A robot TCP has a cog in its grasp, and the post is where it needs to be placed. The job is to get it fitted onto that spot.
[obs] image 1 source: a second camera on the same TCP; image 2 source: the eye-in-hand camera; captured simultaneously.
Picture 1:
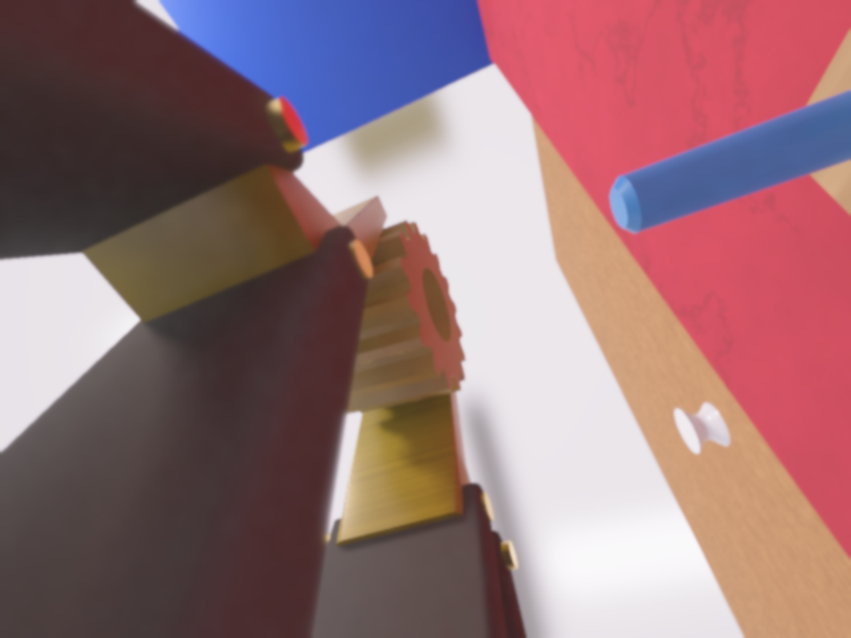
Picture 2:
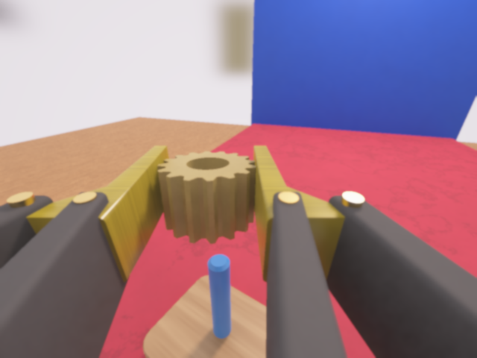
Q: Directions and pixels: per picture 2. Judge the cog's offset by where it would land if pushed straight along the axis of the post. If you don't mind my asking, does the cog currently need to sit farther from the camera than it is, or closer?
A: farther
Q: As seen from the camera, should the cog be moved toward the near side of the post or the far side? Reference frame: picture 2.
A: far
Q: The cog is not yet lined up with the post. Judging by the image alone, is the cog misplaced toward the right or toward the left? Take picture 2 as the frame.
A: Toward the left
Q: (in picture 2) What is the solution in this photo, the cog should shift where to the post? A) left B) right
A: B
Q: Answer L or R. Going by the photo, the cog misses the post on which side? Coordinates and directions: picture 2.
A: L
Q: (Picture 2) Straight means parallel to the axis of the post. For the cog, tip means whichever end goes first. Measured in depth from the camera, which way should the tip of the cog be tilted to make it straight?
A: Away from the camera
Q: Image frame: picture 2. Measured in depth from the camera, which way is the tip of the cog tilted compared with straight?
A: Toward the camera
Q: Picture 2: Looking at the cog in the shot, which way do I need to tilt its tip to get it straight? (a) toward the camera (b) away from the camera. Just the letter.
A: b
